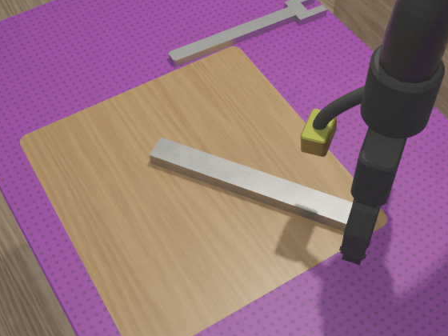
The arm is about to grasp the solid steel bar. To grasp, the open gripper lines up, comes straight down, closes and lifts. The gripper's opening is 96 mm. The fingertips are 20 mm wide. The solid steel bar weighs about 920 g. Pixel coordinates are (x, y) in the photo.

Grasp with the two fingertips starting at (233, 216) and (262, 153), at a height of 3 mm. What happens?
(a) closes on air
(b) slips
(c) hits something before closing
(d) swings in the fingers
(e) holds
e
